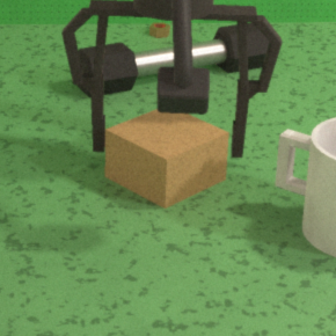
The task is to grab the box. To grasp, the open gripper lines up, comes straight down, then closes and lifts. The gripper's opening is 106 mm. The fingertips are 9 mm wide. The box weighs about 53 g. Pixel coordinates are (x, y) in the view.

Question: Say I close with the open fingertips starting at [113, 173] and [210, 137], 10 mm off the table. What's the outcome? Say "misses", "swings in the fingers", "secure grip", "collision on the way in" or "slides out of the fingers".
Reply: secure grip
